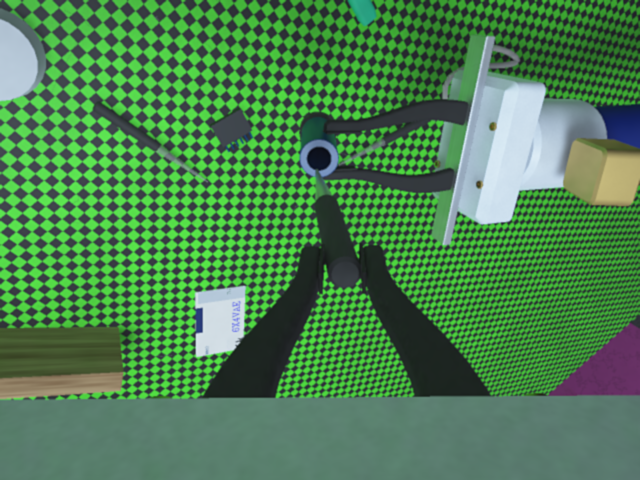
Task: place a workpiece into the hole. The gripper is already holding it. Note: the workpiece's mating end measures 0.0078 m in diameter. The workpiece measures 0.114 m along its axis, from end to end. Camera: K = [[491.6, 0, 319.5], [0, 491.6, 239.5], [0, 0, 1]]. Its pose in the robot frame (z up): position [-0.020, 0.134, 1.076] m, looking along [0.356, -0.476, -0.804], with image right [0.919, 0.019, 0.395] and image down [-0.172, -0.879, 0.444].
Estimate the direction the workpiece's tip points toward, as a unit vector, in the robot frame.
[0.33, -0.12, -0.94]

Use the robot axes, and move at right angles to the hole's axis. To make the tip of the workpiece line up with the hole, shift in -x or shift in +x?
+x

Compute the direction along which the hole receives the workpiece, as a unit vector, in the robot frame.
[0.38, -0.06, -0.92]
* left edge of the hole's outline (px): [306, 159]
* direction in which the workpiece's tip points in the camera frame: [-0.07, -0.37, 0.93]
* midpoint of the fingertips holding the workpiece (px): [341, 252]
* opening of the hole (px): [319, 158]
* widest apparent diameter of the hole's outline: 25 px
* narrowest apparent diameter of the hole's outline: 24 px

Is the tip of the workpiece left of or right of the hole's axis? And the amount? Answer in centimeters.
left, 0.14 cm

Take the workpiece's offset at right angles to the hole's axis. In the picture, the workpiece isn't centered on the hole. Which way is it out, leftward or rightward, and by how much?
Leftward, 1.4 mm
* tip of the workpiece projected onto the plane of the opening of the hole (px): [316, 161]

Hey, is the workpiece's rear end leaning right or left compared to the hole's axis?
right

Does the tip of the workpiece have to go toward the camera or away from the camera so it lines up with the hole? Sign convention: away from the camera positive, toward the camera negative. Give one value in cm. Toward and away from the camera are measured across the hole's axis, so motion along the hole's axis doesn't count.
-0.15

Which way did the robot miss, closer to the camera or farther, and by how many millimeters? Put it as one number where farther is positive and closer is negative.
+1.5 mm
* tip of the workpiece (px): [316, 170]

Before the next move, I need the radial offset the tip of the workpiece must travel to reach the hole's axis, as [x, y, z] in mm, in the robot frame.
[1.3, 1.6, 0.4]

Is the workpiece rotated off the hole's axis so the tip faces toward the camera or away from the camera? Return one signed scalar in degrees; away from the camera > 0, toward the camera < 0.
3
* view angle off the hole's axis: 16°
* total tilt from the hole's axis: 5°
